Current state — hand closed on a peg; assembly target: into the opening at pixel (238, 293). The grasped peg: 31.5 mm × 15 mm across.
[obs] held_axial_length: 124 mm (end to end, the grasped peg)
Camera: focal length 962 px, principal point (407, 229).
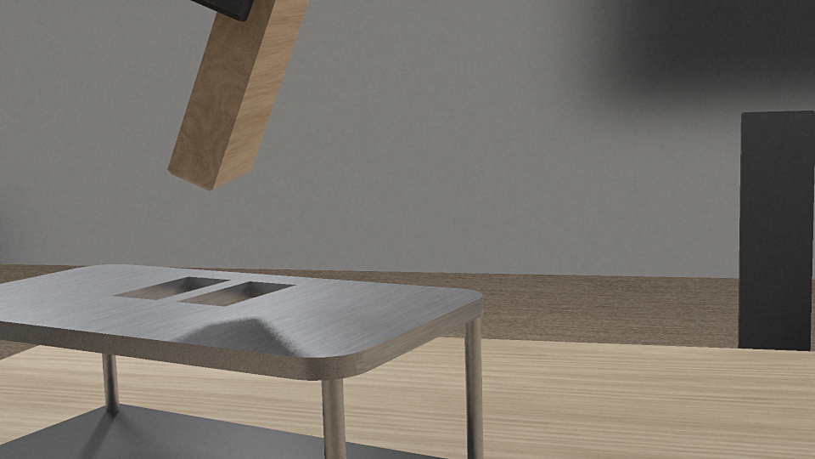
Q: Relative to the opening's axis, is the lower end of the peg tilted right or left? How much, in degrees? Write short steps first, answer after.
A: Lower end at (210, 173)
50 mm back along its center line: (260, 20)
If it were straight, that would be at (200, 8)
The difference has a component of 58.3 px right
At about 3.39 px/mm, that's 58.3 / 3.39 = 17.2 mm
Its tail end leans asin(17.2 / 50) = 20° that way, so its lower end points left
Answer: left, 20 degrees

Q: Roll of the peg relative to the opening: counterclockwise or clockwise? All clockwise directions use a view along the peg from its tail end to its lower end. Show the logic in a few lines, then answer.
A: Across its lower end, its midline runs from (191, 165) to (228, 181)
Matched to the opening, that would run from (195, 164) to (224, 182)
So it's rolled about 18° counterclockwise
Answer: counterclockwise

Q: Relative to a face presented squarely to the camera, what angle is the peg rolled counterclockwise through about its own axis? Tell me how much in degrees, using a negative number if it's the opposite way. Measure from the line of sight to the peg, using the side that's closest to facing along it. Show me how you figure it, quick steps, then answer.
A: Across its lower end, its midline runs from (191, 165) to (228, 181)
Square to the camera, that would run from (190, 167) to (229, 179)
So it's rolled about 18° clockwise
Answer: -18

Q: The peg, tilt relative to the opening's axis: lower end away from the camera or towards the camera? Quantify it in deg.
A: away, 16 degrees

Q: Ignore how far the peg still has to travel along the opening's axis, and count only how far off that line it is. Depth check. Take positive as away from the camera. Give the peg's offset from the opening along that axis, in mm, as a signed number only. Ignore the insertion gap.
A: +7.5

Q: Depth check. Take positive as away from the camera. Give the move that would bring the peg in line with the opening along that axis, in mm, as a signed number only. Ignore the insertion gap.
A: -7.5

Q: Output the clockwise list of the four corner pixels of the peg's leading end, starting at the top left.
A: (171, 174), (210, 157), (245, 172), (209, 191)

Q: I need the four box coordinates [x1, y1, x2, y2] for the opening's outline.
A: [175, 281, 296, 306]

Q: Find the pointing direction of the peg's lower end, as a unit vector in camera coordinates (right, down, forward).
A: [-0.36, 0.88, 0.30]

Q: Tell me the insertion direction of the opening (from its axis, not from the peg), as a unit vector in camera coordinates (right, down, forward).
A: [0.03, 0.99, 0.13]

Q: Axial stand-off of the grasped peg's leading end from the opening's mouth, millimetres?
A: 36.8 mm

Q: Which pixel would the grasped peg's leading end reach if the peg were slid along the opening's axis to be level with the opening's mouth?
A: (216, 290)
